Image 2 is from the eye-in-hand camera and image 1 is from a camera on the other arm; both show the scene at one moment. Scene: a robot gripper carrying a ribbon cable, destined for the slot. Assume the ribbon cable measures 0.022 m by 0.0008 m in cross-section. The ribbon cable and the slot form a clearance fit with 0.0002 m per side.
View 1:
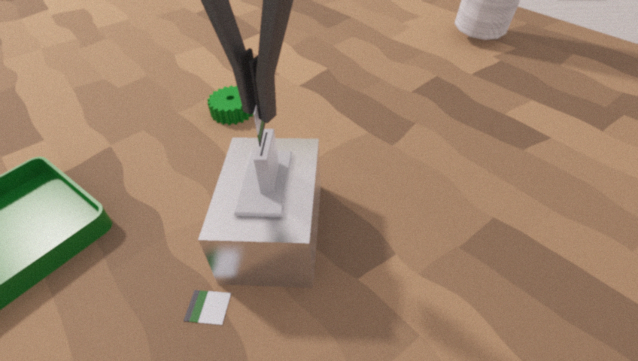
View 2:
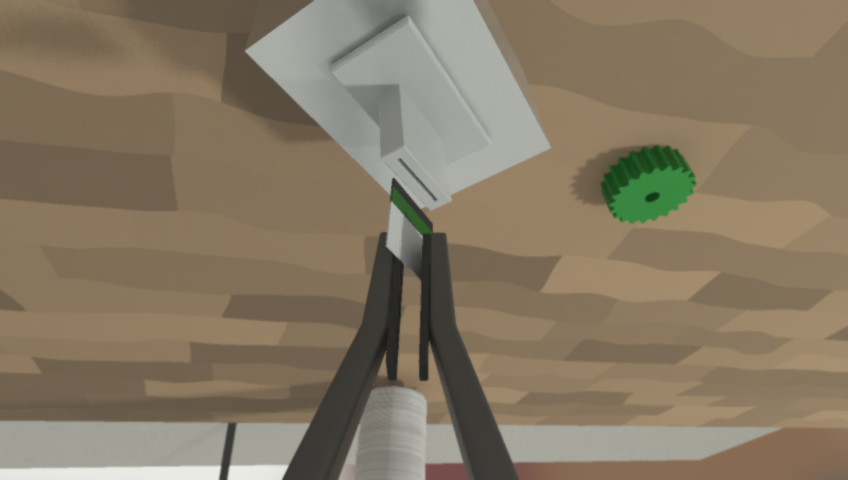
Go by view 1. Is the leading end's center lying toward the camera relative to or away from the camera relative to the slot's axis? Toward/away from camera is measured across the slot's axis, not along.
toward
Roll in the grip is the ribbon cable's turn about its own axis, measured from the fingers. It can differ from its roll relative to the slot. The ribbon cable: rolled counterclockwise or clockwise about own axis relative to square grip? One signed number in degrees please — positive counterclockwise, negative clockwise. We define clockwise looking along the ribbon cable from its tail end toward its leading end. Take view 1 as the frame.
30.9
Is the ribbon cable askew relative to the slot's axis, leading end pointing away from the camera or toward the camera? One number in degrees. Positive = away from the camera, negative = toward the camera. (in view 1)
7.2
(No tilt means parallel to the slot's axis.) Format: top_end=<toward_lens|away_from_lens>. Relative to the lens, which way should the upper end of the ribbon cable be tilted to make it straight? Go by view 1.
top_end=away_from_lens
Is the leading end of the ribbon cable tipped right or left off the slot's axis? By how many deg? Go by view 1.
left, 0.4°
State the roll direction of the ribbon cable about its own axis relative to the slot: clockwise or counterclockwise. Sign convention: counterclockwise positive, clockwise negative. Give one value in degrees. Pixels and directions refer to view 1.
-0.1
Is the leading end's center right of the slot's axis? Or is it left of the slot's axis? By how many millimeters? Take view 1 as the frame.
right, 0.3 mm
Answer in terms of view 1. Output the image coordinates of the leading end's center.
[262, 133]
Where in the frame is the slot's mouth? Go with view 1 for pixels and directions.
[264, 143]
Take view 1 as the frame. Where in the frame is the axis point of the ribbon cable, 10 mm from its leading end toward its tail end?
[260, 121]
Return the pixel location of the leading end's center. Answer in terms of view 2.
[413, 202]
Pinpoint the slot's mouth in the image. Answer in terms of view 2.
[418, 181]
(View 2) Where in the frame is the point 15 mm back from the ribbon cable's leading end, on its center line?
[411, 238]
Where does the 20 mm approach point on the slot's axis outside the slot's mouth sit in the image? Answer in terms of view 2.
[422, 229]
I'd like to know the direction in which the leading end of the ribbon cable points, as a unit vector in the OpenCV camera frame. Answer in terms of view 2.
[0.02, -0.74, 0.68]
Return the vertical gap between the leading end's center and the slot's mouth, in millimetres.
10.3 mm
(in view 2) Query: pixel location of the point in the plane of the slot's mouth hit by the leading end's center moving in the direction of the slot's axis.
[411, 178]
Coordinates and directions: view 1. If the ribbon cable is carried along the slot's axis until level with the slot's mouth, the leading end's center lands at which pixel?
[264, 146]
